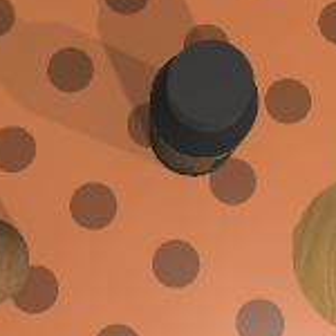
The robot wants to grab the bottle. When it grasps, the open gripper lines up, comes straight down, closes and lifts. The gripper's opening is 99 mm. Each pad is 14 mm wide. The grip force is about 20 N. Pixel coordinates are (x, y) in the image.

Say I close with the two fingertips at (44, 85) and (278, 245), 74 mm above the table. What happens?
The fingers miss it, and close on air.
